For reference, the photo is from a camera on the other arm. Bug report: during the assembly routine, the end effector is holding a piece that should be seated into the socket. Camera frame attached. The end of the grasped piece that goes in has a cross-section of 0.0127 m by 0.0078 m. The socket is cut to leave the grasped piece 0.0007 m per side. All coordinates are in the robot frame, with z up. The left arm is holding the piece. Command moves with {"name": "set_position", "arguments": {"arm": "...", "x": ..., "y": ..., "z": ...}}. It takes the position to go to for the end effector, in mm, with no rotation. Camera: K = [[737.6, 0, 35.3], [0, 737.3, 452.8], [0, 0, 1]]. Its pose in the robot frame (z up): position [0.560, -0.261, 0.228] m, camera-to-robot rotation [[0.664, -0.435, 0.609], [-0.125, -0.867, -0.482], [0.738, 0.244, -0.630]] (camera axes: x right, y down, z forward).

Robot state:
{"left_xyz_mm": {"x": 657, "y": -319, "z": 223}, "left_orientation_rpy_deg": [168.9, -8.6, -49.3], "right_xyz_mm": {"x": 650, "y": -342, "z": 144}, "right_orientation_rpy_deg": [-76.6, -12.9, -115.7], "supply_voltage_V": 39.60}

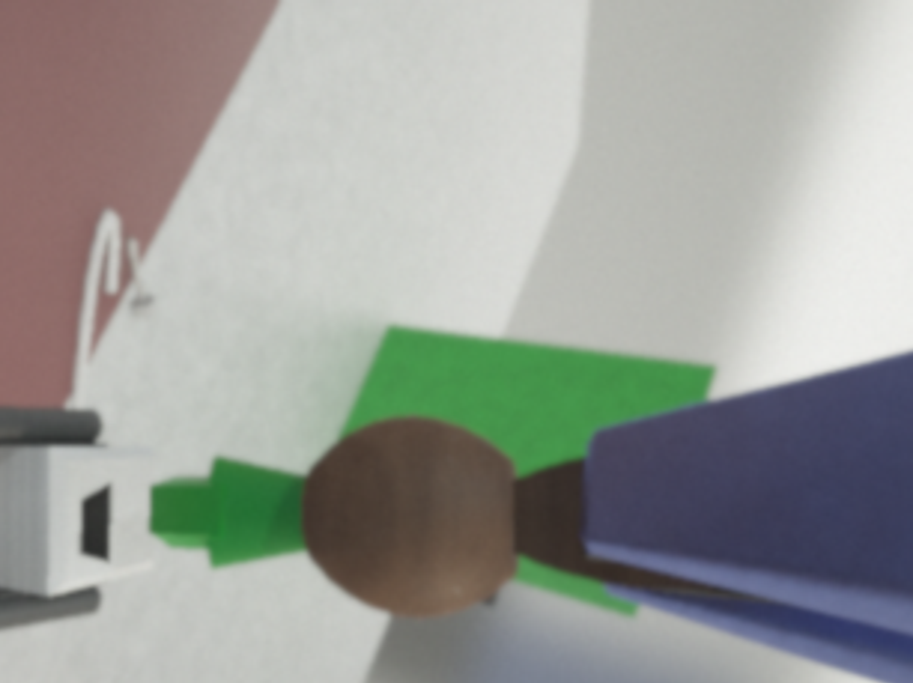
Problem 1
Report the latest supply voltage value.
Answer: 39.60 V
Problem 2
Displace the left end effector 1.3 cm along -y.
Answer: {"name": "set_position", "arguments": {"arm": "left", "x": 657, "y": -332, "z": 223}}
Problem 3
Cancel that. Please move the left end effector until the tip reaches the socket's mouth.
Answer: {"name": "set_position", "arguments": {"arm": "left", "x": 651, "y": -322, "z": 213}}
